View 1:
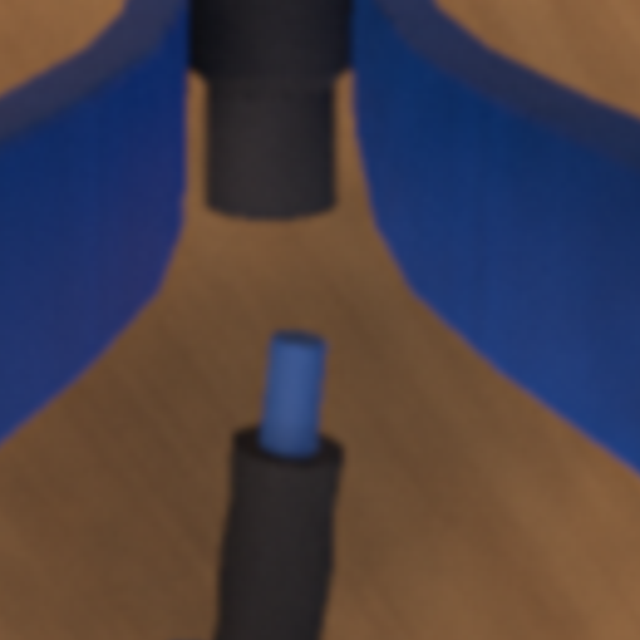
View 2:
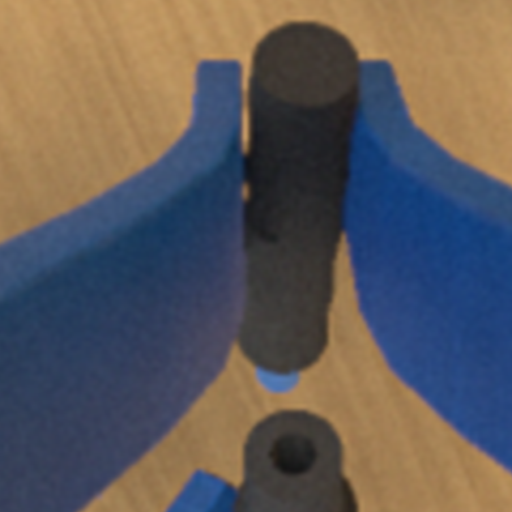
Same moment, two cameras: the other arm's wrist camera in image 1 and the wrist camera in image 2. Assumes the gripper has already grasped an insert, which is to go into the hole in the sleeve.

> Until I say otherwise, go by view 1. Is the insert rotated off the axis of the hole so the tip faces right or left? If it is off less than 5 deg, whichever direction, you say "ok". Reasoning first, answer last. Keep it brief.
Tip at (299, 337)
20 mm back along its center line: (271, 604)
If it were straight, that would be at (301, 598)
The difference has a component of 29.5 px left
At about 13.04 px/mm, that's 29.5 / 13.04 = 2.3 mm
Its rear end leans asin(2.3 / 20) = 7° that way, so its tip points right
So: right
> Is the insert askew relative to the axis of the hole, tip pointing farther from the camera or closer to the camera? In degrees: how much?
farther, 4 deg
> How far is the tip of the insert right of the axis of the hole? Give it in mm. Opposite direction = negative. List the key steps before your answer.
Tip at (299, 337), hole at (271, 202)
Gap along the axis ≈ 10.8 mm
Pushed straight in, it lands at (297, 197)
Its miss has a component of 26.6 px right
Scale that way ≈ 13.01 px/mm
Offset = 26.6 / 13.01 = 2.0 mm
So: 2.0
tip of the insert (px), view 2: (278, 372)
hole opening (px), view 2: (293, 453)
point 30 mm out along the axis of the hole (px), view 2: (286, 266)
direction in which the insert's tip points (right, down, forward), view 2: [-0.03, 0.72, 0.69]
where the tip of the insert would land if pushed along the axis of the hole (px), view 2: (281, 434)
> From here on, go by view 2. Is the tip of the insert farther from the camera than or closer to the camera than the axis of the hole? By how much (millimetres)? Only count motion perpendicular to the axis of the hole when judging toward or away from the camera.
farther, 2.2 mm
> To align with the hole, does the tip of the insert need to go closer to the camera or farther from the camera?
closer
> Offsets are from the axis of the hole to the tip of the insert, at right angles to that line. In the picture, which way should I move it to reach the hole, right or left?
right
